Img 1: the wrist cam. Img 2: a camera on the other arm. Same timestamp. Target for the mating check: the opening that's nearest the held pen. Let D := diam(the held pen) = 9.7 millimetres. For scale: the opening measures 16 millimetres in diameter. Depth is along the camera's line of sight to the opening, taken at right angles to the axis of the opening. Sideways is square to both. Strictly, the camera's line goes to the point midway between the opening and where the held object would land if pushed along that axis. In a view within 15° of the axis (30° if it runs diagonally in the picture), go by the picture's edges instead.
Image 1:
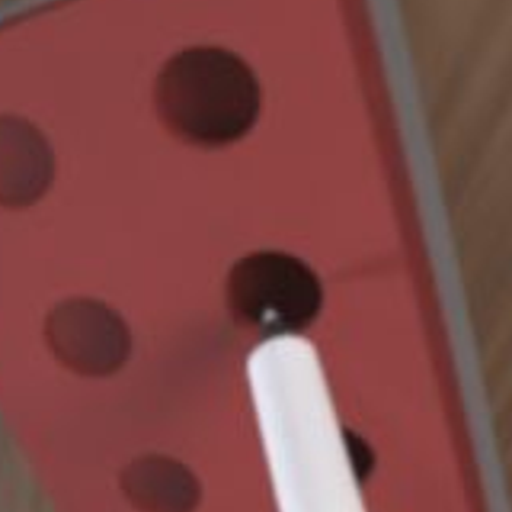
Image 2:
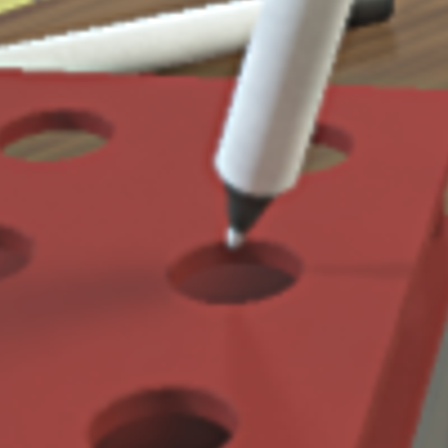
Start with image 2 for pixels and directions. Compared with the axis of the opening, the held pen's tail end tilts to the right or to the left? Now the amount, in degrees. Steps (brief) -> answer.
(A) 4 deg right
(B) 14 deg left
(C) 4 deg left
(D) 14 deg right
Leading end at (234, 244)
30 mm back along its center line: (290, 57)
If it were straight, that would be at (226, 17)
The difference has a component of 61.7 px to the right
At about 8.64 px/mm, that's 61.7 / 8.64 = 7.1 mm
Its tail end leans asin(7.1 / 30) = 14° that way, so its leading end points to the left
Answer: D
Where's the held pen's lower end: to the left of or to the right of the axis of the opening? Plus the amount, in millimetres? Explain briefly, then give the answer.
Leading end at (234, 244), opening at (236, 269)
Gap along the axis ≈ 3.8 mm
Pushed straight in, it lands at (234, 272)
Its miss has a component of 1.1 px to the left
Scale that way ≈ 8.26 px/mm
Offset = 1.1 / 8.26 = 0.1 mm
Answer: left, 0.1 mm
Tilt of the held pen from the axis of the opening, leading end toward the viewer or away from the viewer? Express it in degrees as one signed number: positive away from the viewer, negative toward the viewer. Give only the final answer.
16
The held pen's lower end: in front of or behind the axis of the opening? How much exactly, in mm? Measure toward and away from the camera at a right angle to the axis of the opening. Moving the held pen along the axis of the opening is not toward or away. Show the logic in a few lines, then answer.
Image 2: leading end at (234, 244), opening at (236, 269)
Image 1: leading end at (269, 312), opening at (272, 297)
Let g be the gap along the axis, d the offset away from image 2's camera, and s the offset to the right in image 2
s ≈ -0.1 mm
In image 2 it looks 2.9 mm out along the axis: 0.87 g + 0.49 d = 2.9
In image 1 it looks 2.4 mm out along the axis: 0.52 g - 0.53 d - 0.67 s = 2.4
Solving: g = 3.7 mm, d = -0.7 mm
Answer: in front, 0.7 mm
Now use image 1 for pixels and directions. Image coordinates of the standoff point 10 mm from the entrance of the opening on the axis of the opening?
(259, 329)
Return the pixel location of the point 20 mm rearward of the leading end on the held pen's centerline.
(291, 395)
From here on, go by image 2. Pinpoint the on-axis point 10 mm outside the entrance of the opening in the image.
(233, 196)
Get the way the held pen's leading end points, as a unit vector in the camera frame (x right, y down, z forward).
[-0.29, 0.83, 0.48]
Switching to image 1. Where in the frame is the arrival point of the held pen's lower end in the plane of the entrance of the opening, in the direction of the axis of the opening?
(274, 301)
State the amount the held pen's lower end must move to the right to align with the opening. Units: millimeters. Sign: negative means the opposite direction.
-0.5
